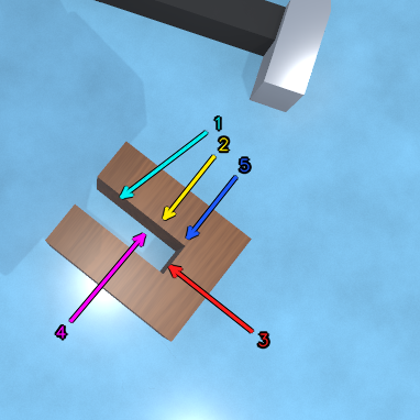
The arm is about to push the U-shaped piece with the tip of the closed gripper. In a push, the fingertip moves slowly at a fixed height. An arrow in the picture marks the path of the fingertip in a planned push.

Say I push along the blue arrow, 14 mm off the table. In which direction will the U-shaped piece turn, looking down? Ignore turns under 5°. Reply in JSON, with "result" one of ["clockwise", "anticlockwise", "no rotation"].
{"result": "clockwise"}
